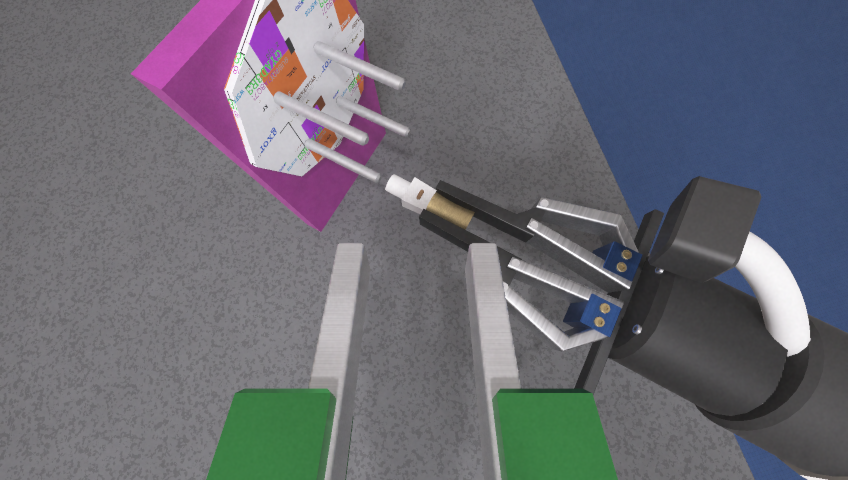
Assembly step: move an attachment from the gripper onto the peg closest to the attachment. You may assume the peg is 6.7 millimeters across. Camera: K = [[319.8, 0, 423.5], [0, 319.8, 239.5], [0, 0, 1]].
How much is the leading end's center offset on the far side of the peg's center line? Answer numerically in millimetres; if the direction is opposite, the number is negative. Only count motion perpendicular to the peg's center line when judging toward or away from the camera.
-2.6
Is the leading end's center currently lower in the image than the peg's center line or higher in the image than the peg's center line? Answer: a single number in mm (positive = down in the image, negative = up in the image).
-1.1
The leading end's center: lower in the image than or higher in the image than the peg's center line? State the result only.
Higher
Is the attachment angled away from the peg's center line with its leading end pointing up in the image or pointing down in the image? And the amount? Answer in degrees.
Up, 1°
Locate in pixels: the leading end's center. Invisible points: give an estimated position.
(390, 182)
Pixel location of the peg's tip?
(379, 179)
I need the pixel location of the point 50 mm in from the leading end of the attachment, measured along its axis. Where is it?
(459, 219)
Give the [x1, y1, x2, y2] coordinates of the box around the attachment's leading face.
[385, 174, 394, 190]
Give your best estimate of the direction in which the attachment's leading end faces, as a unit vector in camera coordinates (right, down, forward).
[-0.88, -0.47, 0.09]
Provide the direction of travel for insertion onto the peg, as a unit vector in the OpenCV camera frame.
[-0.88, -0.46, 0.15]
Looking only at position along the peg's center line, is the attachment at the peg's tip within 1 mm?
No
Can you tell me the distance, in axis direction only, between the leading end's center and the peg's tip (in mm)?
7.9 mm
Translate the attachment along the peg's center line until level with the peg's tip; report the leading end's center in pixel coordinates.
(379, 177)
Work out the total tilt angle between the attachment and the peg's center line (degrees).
3°
